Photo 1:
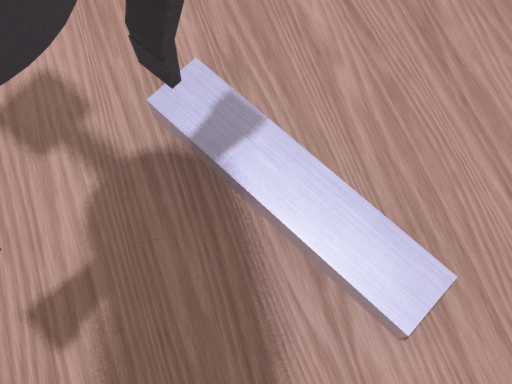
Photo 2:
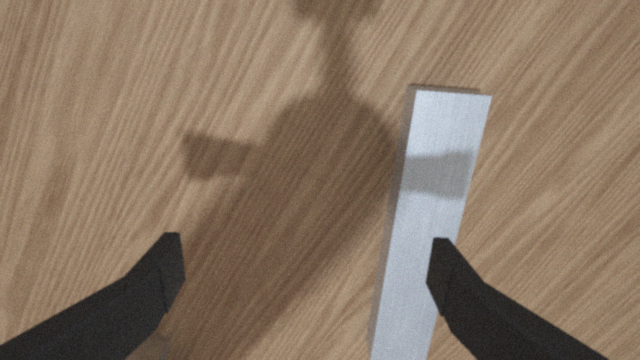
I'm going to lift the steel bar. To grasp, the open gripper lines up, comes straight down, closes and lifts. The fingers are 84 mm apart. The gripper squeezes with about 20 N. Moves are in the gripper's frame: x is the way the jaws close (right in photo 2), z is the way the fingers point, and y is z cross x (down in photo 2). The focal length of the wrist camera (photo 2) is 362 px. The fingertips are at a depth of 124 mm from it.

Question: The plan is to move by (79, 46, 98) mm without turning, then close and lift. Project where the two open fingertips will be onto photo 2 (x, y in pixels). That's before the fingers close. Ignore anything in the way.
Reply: (365, 232) and (493, 234)

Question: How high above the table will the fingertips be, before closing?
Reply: 9 mm

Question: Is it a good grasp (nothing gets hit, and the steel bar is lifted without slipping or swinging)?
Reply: Yes.

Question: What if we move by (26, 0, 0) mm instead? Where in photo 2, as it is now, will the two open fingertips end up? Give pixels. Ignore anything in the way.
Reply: (260, 257) and (503, 261)

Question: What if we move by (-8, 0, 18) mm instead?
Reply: (178, 228) and (395, 232)

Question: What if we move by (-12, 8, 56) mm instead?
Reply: (197, 203) and (368, 207)

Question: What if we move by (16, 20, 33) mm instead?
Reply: (248, 252) and (435, 255)
